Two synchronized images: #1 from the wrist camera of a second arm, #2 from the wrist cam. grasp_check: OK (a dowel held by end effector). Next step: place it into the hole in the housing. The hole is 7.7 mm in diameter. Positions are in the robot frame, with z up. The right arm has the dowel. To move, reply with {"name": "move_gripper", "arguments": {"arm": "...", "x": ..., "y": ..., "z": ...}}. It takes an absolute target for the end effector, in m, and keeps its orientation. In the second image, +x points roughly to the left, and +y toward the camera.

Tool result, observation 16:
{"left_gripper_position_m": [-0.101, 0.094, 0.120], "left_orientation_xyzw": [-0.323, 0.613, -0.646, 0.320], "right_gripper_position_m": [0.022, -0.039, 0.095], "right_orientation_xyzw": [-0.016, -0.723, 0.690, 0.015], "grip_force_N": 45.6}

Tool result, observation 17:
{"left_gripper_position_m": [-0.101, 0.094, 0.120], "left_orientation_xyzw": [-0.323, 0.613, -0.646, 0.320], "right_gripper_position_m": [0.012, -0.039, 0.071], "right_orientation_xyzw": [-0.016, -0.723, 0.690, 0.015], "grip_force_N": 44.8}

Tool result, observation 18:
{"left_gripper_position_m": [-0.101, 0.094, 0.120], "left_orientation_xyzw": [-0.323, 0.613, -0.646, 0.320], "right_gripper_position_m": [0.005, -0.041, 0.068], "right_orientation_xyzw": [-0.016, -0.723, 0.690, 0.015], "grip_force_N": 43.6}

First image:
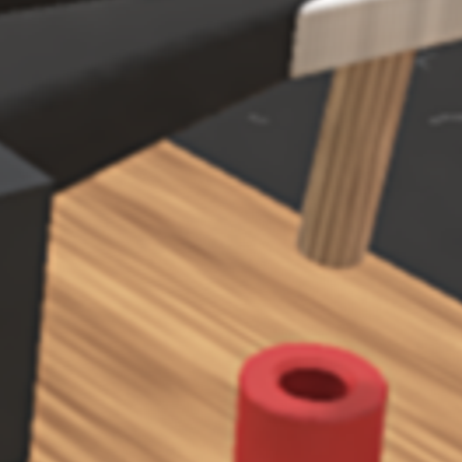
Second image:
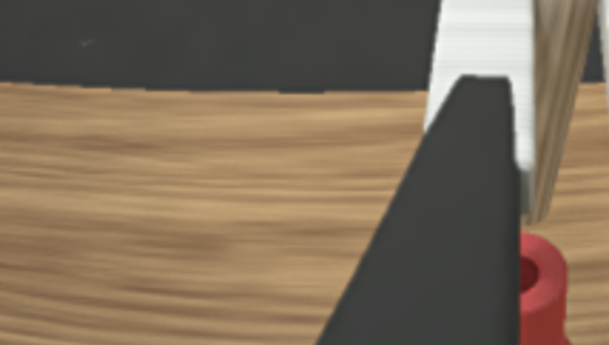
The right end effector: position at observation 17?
[0.012, -0.039, 0.071]
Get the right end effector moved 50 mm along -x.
{"name": "move_gripper", "arguments": {"arm": "right", "x": -0.045, "y": -0.041, "z": 0.068}}
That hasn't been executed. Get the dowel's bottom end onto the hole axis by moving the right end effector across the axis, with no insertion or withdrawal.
{"name": "move_gripper", "arguments": {"arm": "right", "x": 0.006, "y": -0.042, "z": 0.068}}
